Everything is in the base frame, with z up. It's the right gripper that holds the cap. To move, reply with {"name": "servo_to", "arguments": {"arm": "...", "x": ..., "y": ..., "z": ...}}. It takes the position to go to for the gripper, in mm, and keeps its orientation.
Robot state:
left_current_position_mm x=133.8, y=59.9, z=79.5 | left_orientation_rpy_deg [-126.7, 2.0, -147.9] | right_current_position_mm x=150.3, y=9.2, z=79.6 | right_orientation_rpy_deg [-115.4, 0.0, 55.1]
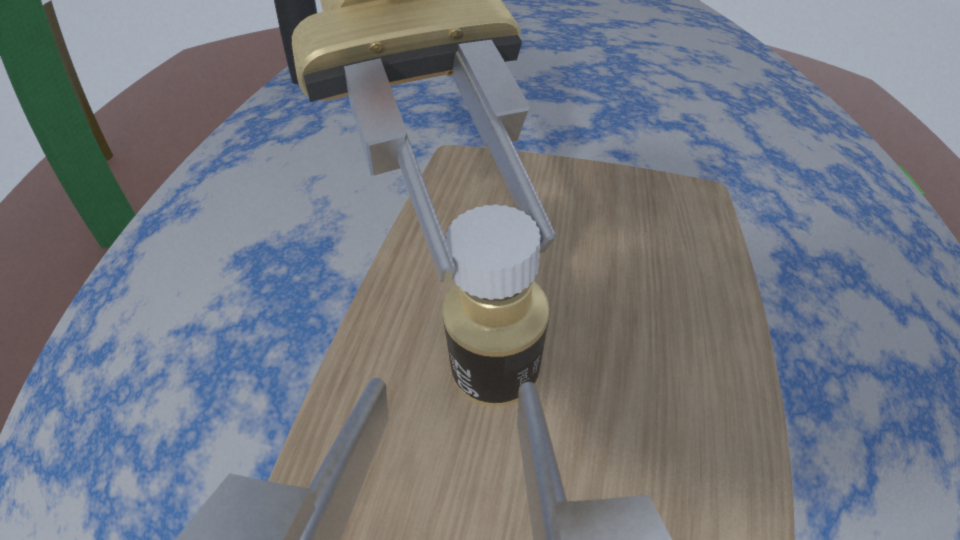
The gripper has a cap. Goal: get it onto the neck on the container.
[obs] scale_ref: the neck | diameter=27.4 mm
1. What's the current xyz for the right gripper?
x=150.3, y=9.2, z=79.6
